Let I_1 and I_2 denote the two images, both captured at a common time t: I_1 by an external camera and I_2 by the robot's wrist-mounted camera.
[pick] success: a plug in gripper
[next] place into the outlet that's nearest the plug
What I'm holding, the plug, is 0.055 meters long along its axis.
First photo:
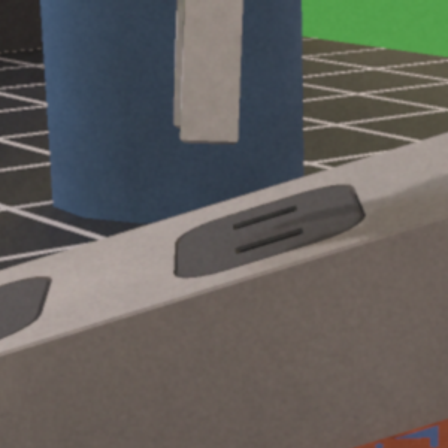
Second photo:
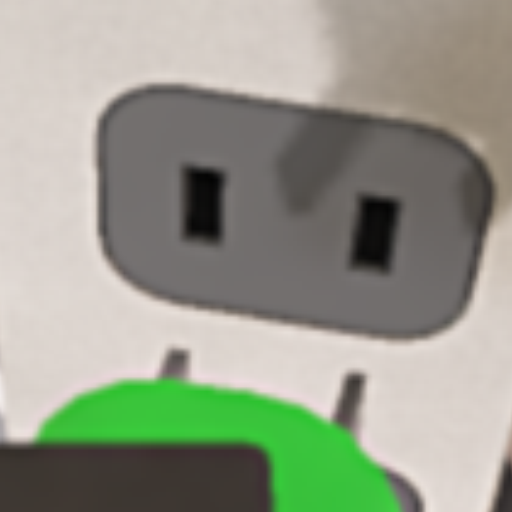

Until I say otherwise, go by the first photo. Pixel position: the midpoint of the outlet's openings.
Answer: (267, 228)
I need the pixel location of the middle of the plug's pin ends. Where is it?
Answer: (204, 135)
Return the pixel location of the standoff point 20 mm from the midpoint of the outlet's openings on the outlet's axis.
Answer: (214, 64)
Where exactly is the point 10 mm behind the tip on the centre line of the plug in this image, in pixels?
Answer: (207, 47)
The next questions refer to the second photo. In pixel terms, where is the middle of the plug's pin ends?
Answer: (266, 395)
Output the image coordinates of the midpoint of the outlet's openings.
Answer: (287, 221)
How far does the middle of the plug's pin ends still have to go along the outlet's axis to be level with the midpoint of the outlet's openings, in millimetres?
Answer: 12.8 mm
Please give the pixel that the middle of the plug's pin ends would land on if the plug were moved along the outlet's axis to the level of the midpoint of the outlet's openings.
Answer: (298, 256)
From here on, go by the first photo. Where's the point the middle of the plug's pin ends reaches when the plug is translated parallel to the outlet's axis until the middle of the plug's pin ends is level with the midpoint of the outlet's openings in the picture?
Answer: (238, 239)
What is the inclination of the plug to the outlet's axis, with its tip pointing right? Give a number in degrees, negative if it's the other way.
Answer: -20
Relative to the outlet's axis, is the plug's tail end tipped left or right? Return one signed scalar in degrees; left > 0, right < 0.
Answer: -20
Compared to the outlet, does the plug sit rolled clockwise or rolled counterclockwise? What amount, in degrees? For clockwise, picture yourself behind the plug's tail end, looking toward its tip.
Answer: 4 degrees counterclockwise
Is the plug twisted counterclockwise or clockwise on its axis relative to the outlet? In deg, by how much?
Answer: 4 degrees counterclockwise
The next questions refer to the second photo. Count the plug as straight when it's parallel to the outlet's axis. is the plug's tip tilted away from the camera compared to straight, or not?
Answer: yes
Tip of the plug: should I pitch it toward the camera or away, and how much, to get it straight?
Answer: Toward, 20°
